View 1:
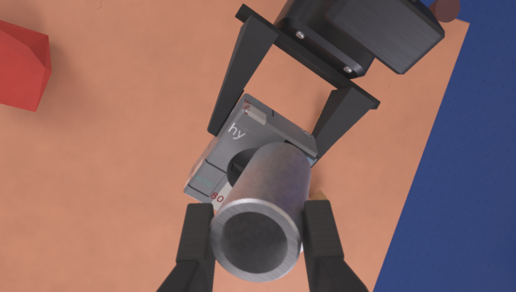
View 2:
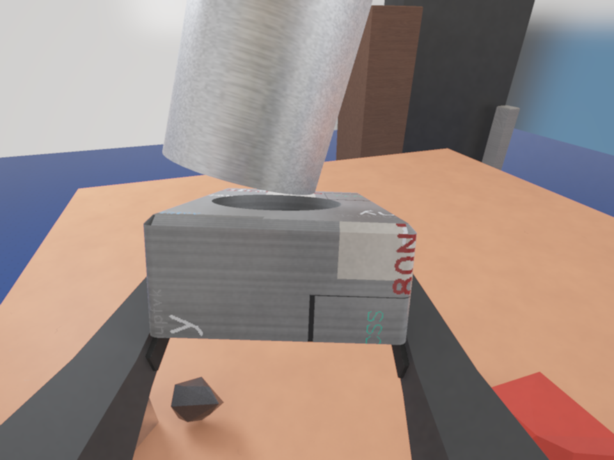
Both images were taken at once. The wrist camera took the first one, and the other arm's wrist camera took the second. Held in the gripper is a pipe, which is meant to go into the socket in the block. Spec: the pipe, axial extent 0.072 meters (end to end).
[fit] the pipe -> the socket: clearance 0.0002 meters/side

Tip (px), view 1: (279, 172)
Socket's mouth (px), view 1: (256, 174)
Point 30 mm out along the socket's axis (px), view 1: (254, 207)
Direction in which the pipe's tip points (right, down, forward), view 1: [0.18, -0.28, 0.94]
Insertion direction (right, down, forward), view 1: [0.03, -0.48, 0.88]
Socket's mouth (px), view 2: (277, 201)
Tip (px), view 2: (243, 170)
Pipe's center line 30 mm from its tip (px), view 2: (277, 22)
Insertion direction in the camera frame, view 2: [-0.04, 0.98, 0.20]
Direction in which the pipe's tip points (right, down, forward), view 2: [-0.28, 0.92, 0.27]
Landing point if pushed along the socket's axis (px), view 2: (243, 206)
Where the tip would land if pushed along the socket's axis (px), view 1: (279, 164)
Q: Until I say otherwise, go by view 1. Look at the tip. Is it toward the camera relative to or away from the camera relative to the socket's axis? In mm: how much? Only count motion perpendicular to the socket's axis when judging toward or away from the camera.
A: Toward, 7 mm
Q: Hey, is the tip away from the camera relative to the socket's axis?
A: No
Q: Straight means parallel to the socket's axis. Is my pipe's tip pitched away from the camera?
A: Yes.
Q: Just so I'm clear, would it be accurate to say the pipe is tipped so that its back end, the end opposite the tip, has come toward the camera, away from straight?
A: Yes
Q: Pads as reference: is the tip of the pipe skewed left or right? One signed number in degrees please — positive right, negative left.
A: 11
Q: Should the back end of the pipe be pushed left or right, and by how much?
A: Right, 9°
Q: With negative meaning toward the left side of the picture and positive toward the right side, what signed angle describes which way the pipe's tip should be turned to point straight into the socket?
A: -9°
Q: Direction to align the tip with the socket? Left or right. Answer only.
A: Left
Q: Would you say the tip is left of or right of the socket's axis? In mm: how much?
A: Right, 13 mm
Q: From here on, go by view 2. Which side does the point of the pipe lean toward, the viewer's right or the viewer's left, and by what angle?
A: The viewer's left, 13°
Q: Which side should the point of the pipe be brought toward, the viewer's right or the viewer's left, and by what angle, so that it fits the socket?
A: The viewer's right, 13°
